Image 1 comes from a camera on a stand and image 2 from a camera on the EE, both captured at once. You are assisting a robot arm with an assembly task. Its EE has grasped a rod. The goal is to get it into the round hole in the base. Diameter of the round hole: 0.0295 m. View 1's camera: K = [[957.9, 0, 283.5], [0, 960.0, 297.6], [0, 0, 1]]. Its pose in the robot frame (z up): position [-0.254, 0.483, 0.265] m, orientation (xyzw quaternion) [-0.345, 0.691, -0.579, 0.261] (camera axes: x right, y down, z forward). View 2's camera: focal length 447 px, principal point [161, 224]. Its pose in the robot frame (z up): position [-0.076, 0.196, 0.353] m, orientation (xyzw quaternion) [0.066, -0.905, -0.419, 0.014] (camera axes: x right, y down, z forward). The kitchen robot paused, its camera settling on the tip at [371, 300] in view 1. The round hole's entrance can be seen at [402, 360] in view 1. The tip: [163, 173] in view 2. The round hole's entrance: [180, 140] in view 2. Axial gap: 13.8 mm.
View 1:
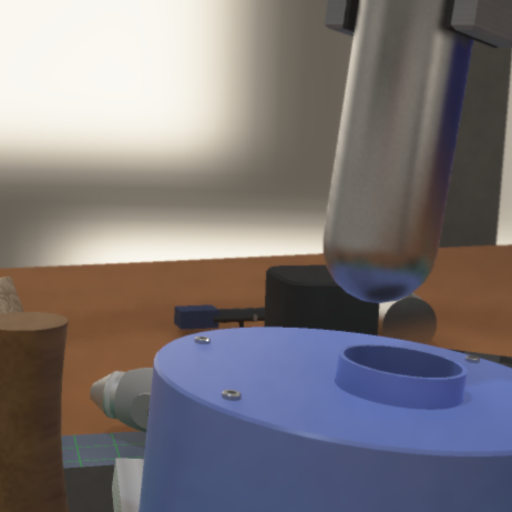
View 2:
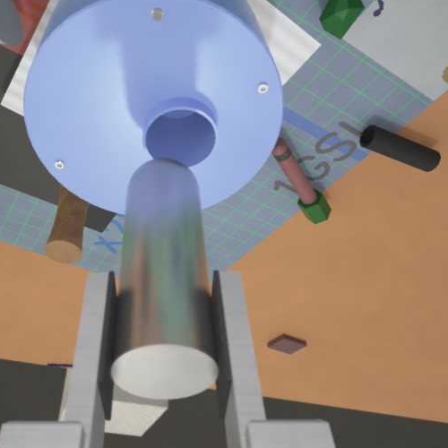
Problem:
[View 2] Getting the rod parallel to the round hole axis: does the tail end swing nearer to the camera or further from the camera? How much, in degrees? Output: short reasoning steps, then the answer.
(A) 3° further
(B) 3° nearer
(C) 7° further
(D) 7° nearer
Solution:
Tip at [163, 173]
50 mm back along its center line: [163, 264]
If it were straight, that would be at [166, 270]
The difference has a component of 5.2 px nearer to the camera
At about 1.93 px/mm, that's 5.2 / 1.93 = 2.7 mm
Its tail end leans asin(2.7 / 50) = 3° that way, so its tip points further from the camera
Answer: A
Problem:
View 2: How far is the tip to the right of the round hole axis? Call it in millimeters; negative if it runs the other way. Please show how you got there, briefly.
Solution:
Tip at [163, 173], round hole at [180, 140]
Gap along the axis ≈ 13.8 mm
Pushed straight in, it lands at [162, 152]
Its miss has a component of 18.7 px to the left
Scale that way ≈ 2.37 px/mm
Offset = 18.7 / 2.37 = 7.9 mm
Answer: -7.9
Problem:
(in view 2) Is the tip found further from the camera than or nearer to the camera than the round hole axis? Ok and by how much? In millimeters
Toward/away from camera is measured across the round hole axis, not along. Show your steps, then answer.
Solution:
View 2: tip at [163, 173], round hole at [180, 140]
View 1: tip at [371, 300], round hole at [402, 360]
Let g be the gap along the axis, d the offset away from view 2's camera, and s the offset to the right in view 2
s ≈ -7.9 mm
In view 2 it looks 12.4 mm out along the axis: 0.58 g + 0.82 d + 0.03 s = 12.4
In view 1 it looks 13.3 mm out along the axis: 0.97 g - 0.19 d - 0.11 s = 13.3
Solving: g = 13.9 mm, d = 5.6 mm
Answer: 5.6 mm further
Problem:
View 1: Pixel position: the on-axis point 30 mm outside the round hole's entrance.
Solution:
[420, 240]
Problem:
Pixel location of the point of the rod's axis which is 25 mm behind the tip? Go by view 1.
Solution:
[387, 199]
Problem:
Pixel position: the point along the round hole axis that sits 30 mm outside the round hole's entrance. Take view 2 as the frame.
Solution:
[184, 187]
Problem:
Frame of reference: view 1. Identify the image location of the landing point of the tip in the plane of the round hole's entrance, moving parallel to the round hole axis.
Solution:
[363, 355]
